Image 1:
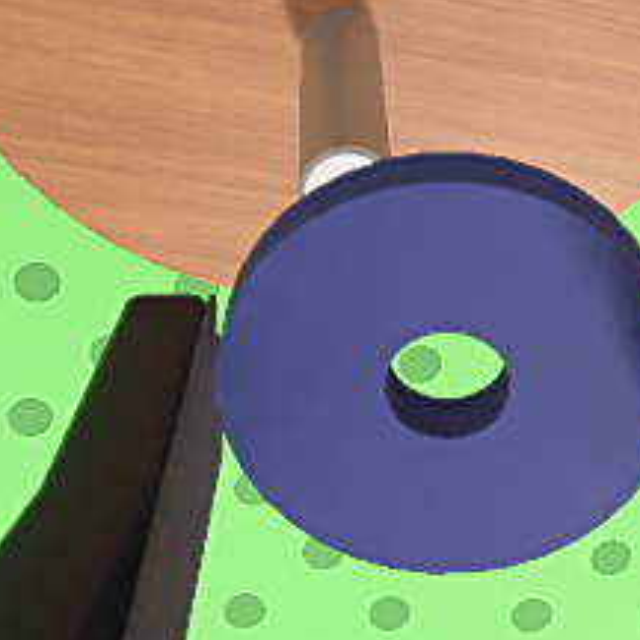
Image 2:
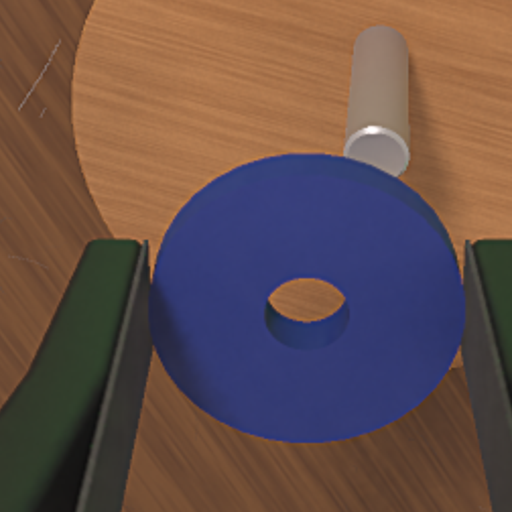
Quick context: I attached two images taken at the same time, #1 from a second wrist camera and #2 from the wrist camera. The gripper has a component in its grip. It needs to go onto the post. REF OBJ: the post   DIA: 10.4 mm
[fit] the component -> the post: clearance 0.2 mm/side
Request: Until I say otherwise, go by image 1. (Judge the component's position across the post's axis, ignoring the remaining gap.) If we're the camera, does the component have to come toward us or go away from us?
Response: away from us
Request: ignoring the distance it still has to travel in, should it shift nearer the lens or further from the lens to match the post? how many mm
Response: further from the lens, 0.6 mm
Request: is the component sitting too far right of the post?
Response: yes
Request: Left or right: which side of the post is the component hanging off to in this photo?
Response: right
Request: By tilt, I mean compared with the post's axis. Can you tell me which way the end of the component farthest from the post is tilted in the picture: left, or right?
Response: Left
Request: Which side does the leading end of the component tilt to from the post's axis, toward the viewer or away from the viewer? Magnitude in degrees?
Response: Toward, 1 degree
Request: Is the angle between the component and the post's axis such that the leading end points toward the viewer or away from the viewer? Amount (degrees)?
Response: Toward, 1 degree
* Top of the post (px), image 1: (346, 192)
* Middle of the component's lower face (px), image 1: (447, 347)
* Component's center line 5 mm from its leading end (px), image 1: (447, 385)
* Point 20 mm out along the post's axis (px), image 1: (351, 306)
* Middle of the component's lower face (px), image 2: (306, 286)
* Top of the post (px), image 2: (376, 158)
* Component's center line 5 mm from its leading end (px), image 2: (306, 313)
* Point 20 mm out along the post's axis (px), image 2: (372, 240)
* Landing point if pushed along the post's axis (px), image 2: (322, 162)
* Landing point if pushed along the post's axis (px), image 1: (423, 178)
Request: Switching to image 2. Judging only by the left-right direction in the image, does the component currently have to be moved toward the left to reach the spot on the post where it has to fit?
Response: No
